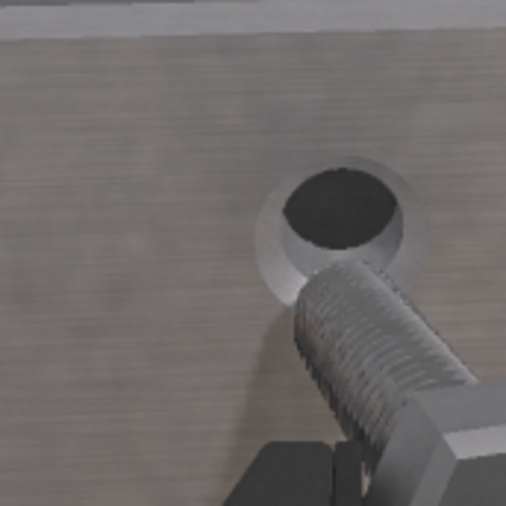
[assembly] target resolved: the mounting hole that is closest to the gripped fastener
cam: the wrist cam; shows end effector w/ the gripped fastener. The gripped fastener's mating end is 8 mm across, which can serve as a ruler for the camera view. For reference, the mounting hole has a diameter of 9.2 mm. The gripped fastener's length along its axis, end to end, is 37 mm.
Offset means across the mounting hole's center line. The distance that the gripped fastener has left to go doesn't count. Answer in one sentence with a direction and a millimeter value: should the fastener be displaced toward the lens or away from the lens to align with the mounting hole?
It should be displaced 3.3 mm toward the lens.
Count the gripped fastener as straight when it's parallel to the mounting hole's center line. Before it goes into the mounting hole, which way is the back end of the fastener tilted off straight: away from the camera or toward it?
The back end is tilted 13° toward the camera.
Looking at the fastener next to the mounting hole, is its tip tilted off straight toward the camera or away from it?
Its tip is tilted off away from the camera.
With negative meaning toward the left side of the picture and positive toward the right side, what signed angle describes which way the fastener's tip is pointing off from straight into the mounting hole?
-11°
